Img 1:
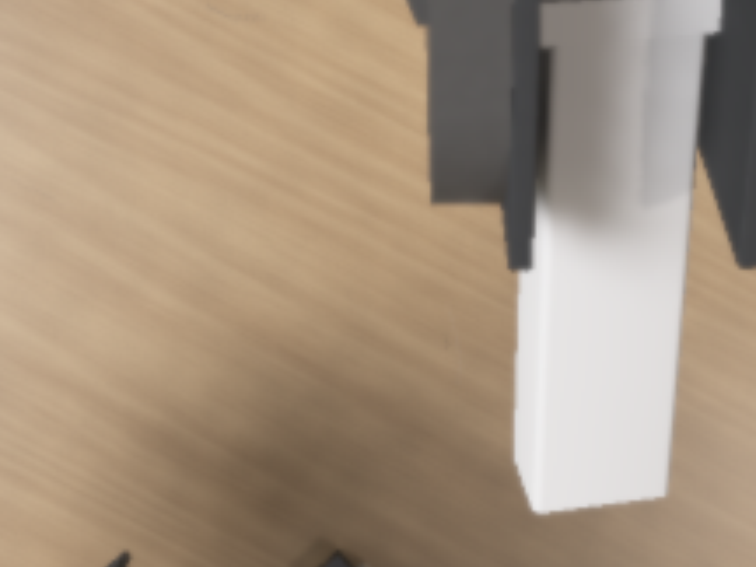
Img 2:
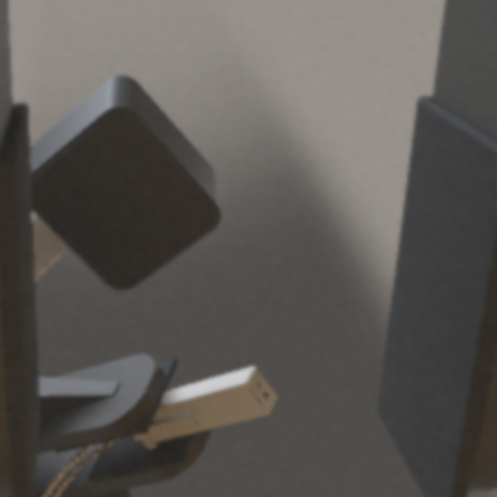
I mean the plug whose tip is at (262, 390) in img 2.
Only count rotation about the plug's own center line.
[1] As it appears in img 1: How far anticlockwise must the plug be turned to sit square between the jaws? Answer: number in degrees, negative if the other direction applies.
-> -10
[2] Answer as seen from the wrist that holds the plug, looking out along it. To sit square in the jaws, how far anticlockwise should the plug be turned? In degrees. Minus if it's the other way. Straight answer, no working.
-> -10
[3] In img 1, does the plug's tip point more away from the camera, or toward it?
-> Away
